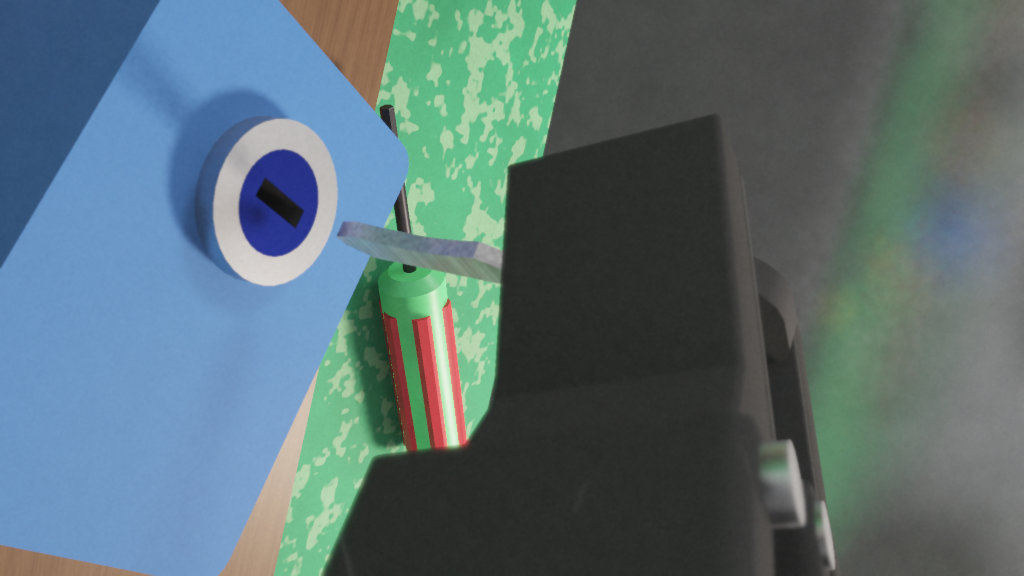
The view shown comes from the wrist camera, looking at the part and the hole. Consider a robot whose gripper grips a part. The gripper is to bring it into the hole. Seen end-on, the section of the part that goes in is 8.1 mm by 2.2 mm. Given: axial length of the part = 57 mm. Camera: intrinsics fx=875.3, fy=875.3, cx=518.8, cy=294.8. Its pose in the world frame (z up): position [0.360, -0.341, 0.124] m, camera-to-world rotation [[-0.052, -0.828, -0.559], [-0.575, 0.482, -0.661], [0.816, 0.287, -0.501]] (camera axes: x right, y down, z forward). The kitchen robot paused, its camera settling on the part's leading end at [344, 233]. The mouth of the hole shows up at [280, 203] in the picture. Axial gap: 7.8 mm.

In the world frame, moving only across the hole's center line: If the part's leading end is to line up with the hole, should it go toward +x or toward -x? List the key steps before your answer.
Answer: Move toward the bottom of the picture ≈ -2.1 mm, along [-0.82, 0.56, 0.10]
Move away from the viewer ≈ -4.2 mm, along [-0.57, -0.82, -0.04]
x: -2.1 × -0.82 + -4.2 × -0.57 = 4.1 mm
Final answer: +x

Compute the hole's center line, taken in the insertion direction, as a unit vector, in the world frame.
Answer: [-0.06, 0.08, -0.99]

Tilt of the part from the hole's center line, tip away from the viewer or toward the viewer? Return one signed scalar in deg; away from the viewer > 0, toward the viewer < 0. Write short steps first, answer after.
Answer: If it were straight, the part would be seen about 50° from end-on
It's seen about 53° from end-on
Its back end leans 53 - 50 = 3° away from the viewer, so its tip points toward the viewer
Final answer: -3

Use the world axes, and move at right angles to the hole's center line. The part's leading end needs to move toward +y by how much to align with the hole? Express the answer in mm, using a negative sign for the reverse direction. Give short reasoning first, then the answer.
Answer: Move toward the bottom of the picture ≈ -2.1 mm, along [-0.82, 0.56, 0.10]
Move away from the viewer ≈ -4.2 mm, along [-0.57, -0.82, -0.04]
y: -2.1 × 0.56 + -4.2 × -0.82 = 2.3 mm
Final answer: 2.3

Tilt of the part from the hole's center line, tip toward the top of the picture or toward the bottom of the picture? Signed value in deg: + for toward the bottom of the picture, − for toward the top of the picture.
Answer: 1

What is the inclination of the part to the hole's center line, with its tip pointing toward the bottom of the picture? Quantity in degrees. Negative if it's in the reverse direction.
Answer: 1

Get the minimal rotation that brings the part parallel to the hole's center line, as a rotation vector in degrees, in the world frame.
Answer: [-3, 1, 0]

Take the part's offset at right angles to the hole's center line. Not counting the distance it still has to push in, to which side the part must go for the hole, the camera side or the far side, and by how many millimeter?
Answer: To the camera side, 4.2 mm.

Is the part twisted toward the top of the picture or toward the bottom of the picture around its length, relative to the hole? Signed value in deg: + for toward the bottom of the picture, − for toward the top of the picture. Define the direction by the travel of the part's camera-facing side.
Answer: 0

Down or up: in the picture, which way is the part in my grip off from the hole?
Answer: down

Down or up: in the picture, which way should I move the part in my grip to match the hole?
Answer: up

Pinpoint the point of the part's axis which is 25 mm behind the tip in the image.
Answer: [513, 266]

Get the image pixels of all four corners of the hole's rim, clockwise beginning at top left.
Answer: [264, 177], [304, 210], [295, 228], [254, 195]

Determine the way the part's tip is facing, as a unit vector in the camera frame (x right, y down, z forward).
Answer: [-0.88, -0.19, 0.43]

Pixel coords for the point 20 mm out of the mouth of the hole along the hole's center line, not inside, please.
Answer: [402, 228]

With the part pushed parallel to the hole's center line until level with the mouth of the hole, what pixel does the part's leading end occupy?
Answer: [299, 223]

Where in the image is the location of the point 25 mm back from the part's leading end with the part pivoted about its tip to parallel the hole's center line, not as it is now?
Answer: [507, 268]
